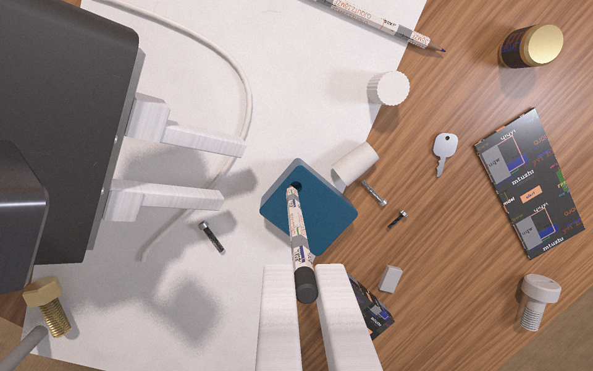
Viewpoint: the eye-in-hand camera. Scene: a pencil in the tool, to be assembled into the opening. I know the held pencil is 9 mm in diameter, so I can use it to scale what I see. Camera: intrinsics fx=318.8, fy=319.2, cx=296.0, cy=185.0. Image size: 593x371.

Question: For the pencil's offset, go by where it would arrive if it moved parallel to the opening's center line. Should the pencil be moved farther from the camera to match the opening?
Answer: Yes

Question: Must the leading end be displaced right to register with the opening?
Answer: yes

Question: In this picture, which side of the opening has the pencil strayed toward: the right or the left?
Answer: It has strayed toward the left.
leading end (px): (290, 185)
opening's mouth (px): (295, 187)
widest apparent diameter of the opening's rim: 12 px
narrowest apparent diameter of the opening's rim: 12 px
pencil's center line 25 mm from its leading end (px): (292, 195)
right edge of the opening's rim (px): (301, 186)
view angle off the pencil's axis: 16.8°
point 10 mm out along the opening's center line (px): (296, 191)
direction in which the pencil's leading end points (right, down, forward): [-0.06, -0.29, 0.96]
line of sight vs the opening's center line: 17.3°

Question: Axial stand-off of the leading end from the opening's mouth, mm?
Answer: Can't tell exactly from this far: probably 0 to 6 mm. A closer look would settle it.
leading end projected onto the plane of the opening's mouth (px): (290, 185)
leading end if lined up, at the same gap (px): (295, 187)
